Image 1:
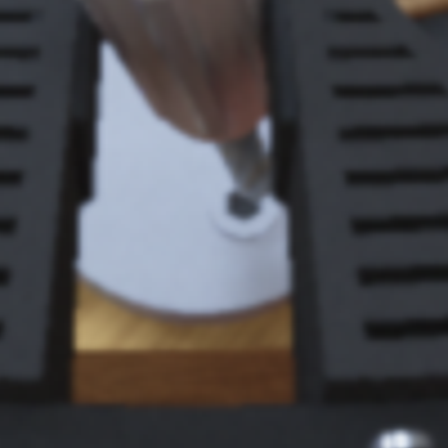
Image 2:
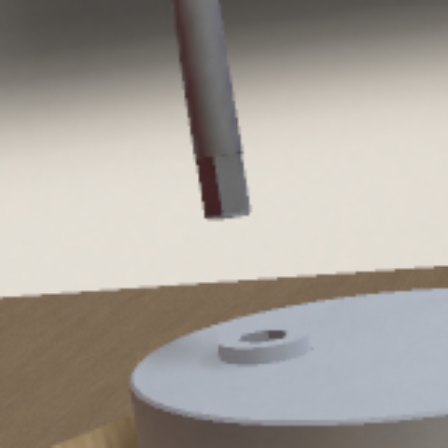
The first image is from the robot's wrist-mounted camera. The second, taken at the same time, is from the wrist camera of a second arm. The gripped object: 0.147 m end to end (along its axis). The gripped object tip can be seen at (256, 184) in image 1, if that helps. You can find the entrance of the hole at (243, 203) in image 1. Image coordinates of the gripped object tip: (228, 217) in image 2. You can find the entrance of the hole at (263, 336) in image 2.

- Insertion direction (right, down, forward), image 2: [0.14, 0.99, -0.01]
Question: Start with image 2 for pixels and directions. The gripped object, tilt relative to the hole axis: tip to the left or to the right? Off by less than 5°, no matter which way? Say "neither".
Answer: neither
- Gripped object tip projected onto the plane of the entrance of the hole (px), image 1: (251, 213)
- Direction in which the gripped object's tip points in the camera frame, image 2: [0.14, 0.97, -0.20]
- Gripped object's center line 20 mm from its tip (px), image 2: (209, 97)
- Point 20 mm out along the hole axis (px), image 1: (247, 173)
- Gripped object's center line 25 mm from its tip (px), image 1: (246, 159)
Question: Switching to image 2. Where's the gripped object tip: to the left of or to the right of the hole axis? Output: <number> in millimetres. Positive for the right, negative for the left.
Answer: -2.9
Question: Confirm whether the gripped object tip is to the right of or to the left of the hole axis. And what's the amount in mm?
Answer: 2.9 mm left
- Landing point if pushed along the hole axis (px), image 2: (245, 338)
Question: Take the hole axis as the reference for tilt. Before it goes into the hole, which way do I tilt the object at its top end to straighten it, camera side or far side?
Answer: Camera side
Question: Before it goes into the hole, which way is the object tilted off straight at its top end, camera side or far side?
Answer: Far side
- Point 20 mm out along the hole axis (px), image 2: (246, 215)
